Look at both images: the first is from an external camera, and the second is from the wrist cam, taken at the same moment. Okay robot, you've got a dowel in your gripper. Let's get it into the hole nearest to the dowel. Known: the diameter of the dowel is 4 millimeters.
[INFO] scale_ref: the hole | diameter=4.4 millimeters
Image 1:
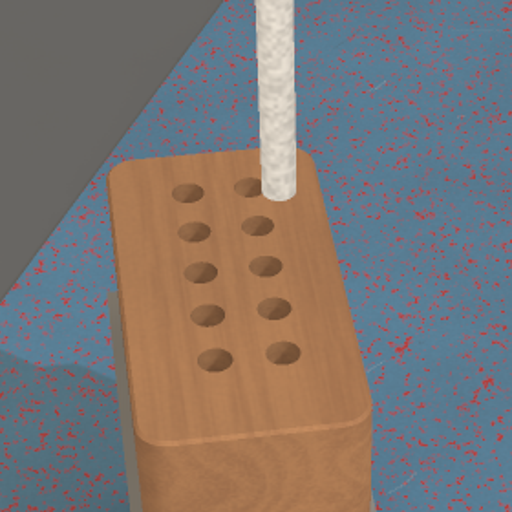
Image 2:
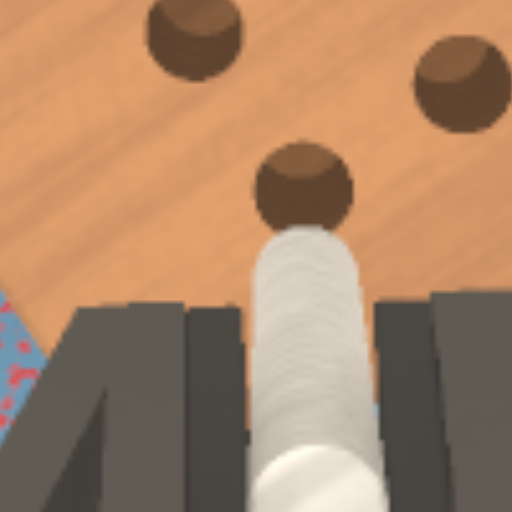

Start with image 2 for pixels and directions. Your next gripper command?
It's lined up and straight, so push it straight in.
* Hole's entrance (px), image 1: (283, 353)
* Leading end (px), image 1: (279, 191)
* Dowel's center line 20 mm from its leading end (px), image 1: (275, 43)
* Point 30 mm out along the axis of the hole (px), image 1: (277, 158)
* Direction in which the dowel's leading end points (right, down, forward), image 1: [-0.01, 0.71, 0.71]
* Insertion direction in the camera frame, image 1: [-0.01, 0.71, 0.70]
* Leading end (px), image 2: (305, 277)
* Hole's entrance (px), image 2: (303, 191)
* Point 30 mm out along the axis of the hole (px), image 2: (309, 292)
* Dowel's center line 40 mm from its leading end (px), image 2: (316, 477)
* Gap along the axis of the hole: 25.4 mm
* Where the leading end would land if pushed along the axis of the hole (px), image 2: (301, 193)
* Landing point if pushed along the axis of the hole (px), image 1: (283, 353)
